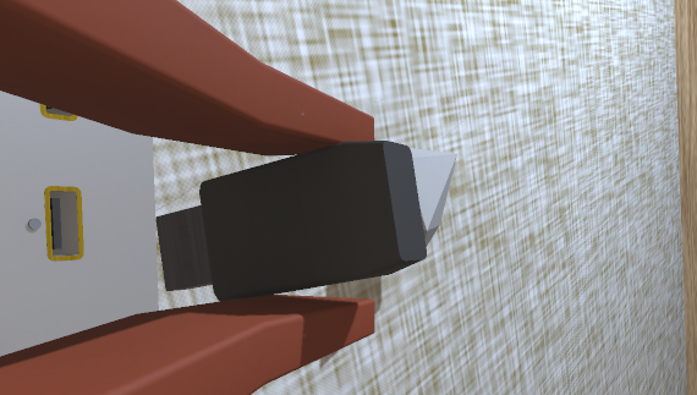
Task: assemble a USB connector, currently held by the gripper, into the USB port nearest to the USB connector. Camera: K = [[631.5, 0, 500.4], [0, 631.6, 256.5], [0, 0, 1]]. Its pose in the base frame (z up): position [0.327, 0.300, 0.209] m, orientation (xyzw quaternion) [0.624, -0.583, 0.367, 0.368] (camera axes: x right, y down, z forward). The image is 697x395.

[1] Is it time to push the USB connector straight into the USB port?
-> Not yet. Swing the USB connector's back end 11° toward the bottom of the picture and 4° nearer to the camera, pivoting on its tip. Move the USB connector 5 mm toward the top of the picture and 2 mm further from the camera. Then slide it straight in.

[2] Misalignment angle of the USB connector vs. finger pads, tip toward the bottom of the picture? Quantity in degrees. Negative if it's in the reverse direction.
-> 10

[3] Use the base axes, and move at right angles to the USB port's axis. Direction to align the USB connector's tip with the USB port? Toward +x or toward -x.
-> +x

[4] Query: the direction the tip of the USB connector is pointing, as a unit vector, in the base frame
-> [-0.19, 0.06, -0.98]

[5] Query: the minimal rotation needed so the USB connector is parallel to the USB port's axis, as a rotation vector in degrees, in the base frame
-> [-3, -11, 0]

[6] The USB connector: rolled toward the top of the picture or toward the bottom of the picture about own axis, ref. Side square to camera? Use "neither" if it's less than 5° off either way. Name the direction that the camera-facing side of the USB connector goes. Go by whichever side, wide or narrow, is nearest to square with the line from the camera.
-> Up

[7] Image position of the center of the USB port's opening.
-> (64,223)

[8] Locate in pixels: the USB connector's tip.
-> (171,253)

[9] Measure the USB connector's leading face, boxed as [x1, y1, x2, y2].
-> [154, 216, 188, 291]

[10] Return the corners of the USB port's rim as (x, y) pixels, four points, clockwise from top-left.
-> (49,190), (76,191), (79,255), (52,256)

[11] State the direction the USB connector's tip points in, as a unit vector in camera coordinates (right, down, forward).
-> [-0.91, 0.15, 0.40]

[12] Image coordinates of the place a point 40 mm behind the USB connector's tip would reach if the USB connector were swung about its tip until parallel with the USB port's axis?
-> (368,262)

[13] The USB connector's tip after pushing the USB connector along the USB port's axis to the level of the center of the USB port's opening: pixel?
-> (52,248)
